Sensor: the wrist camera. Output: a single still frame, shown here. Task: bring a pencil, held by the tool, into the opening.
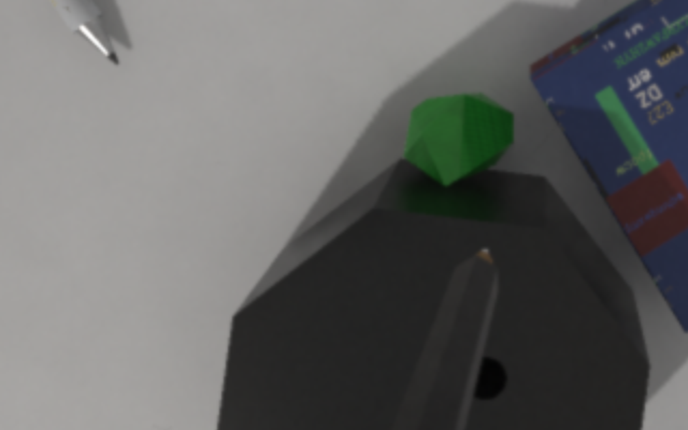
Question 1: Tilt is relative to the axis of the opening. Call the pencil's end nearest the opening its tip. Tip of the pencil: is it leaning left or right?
Right.
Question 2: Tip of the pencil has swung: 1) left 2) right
2
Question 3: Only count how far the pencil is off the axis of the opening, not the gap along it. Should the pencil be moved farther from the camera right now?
Yes
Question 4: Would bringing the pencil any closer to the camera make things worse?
Yes
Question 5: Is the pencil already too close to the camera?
Yes
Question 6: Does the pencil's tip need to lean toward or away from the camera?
It needs to lean toward the camera.
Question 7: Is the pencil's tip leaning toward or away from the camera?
It's leaning away from the camera.
